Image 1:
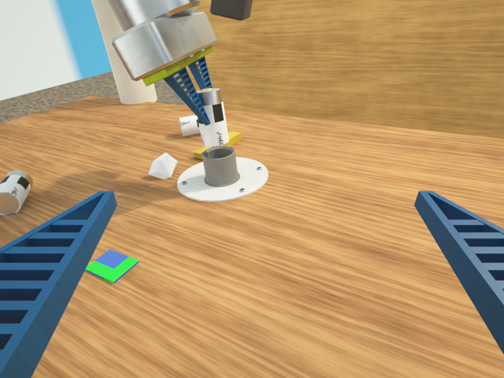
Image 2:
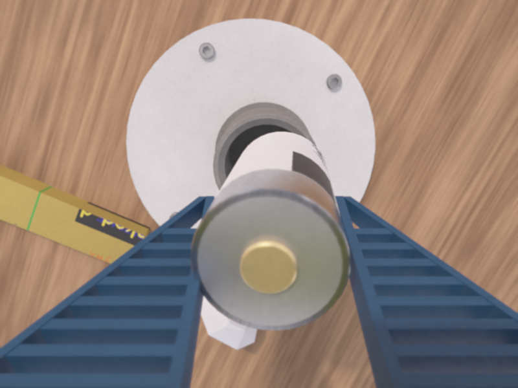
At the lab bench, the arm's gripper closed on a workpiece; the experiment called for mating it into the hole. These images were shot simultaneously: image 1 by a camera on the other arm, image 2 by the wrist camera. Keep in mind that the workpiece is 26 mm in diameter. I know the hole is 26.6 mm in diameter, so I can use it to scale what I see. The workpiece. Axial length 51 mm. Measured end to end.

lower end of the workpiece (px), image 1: (215, 142)
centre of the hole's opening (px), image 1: (218, 152)
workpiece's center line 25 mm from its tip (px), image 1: (211, 117)
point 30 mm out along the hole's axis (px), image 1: (214, 123)
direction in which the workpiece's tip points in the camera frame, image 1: [0.12, 0.92, 0.38]
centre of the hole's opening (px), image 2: (266, 167)
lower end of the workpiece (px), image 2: (281, 177)
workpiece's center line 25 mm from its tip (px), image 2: (276, 209)
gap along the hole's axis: 11.6 mm
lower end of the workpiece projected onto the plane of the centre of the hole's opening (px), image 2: (278, 168)
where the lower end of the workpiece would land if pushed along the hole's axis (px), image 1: (217, 153)
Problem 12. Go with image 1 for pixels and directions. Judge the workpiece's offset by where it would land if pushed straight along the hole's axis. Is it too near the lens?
Yes
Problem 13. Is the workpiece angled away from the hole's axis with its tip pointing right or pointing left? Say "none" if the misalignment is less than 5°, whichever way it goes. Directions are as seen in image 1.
none
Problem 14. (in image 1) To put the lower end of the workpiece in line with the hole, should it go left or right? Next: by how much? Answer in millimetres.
1.3 mm right
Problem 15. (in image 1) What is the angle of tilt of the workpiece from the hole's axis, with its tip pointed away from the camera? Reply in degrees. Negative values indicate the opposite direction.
-7
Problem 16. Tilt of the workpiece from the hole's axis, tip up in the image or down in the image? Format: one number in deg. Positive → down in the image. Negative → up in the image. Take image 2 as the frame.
-3
